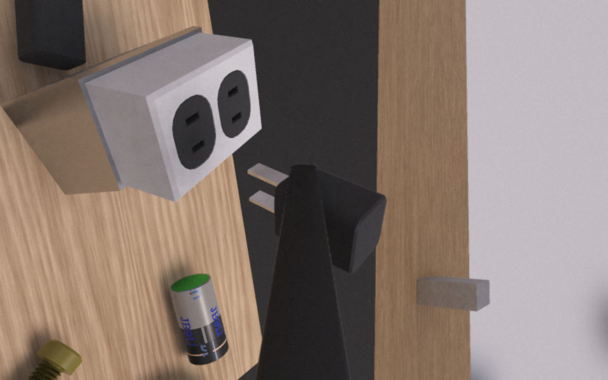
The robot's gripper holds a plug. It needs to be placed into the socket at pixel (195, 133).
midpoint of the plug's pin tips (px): [253, 181]
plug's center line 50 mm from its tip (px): [369, 235]
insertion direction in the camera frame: [-0.90, -0.25, 0.36]
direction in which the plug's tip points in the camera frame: [-0.82, -0.36, 0.45]
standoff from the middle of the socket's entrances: 31 mm
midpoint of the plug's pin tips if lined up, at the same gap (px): [261, 149]
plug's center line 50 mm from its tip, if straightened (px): [379, 217]
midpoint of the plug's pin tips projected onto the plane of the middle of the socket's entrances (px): [188, 163]
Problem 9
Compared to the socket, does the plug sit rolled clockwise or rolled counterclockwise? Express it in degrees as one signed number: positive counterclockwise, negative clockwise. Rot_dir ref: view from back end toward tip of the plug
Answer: -3
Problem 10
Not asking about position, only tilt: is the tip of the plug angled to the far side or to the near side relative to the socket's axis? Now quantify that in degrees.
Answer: far side, 6°
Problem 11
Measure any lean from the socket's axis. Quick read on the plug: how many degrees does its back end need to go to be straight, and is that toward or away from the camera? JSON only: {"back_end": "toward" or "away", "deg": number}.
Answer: {"back_end": "away", "deg": 6}
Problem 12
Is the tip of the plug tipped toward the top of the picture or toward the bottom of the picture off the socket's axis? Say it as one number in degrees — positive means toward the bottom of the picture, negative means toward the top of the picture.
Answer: -7
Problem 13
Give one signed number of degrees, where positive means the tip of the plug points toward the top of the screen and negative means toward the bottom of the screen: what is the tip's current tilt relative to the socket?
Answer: 7
